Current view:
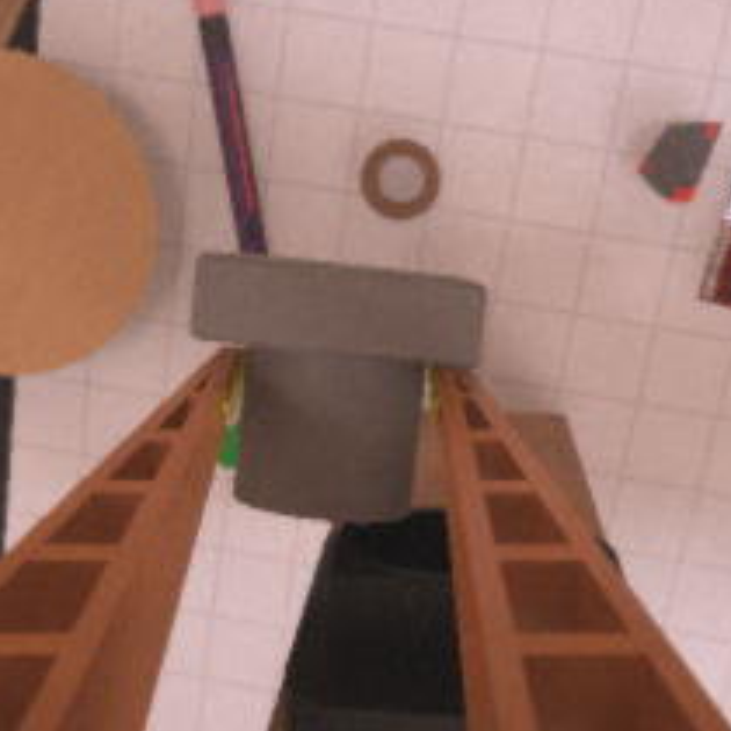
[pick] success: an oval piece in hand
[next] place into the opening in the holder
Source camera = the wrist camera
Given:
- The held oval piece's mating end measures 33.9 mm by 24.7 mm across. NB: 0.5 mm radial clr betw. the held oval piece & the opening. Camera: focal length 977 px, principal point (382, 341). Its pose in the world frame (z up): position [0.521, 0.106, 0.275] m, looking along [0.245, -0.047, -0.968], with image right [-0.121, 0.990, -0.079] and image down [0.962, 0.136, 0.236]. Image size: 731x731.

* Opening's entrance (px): (447, 540)
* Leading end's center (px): (321, 502)
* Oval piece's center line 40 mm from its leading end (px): (344, 292)
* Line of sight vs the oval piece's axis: 75°
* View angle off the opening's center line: 65°
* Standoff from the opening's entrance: 3.6 mm
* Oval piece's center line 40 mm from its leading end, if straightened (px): (320, 295)
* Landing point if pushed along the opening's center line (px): (321, 520)
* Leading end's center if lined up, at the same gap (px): (448, 522)

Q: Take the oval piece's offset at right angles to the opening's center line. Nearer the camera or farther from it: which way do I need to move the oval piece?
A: Nearer the camera.

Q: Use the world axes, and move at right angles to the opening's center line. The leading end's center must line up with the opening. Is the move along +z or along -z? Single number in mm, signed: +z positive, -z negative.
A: 6.5

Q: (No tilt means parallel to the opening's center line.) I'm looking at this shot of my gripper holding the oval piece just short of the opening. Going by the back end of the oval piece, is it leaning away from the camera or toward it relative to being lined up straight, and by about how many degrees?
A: Away from the camera, 8°

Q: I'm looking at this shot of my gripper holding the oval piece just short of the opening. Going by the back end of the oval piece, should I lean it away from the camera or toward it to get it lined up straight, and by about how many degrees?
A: Toward the camera, 8°

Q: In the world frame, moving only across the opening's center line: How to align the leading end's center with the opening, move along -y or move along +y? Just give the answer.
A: +y

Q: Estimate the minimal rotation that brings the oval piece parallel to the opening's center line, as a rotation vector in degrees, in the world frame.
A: [-1, 9, 5]

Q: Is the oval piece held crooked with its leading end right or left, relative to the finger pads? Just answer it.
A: Left

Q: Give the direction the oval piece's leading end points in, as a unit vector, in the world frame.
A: [0.99, 0.02, 0.15]

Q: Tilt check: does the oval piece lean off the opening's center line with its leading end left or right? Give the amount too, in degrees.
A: Left, 6°
